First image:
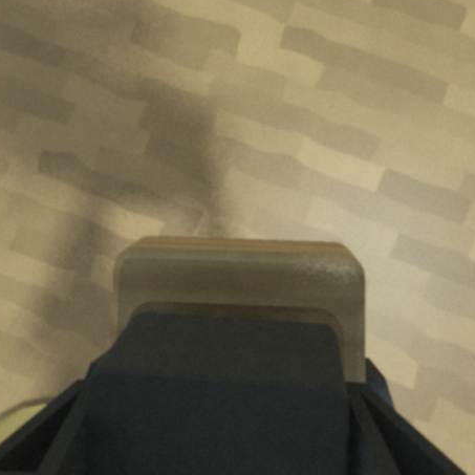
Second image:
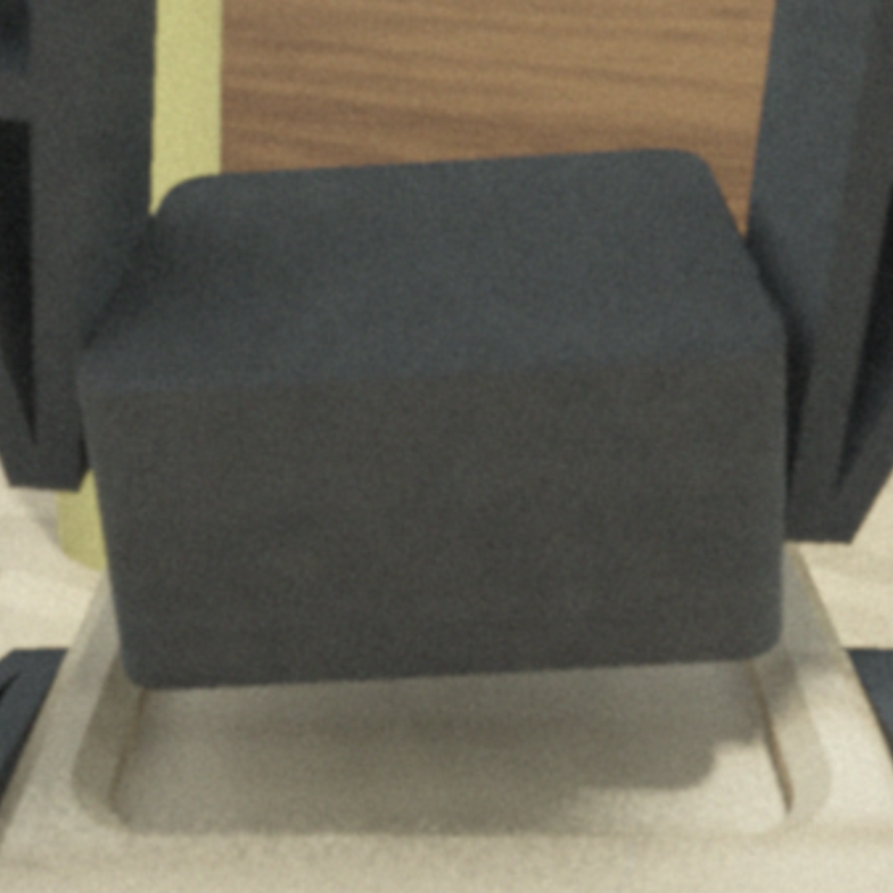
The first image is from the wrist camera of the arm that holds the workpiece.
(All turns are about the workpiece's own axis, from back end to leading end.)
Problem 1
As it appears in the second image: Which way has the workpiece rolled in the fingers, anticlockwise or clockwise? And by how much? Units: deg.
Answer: anticlockwise, 0.5°
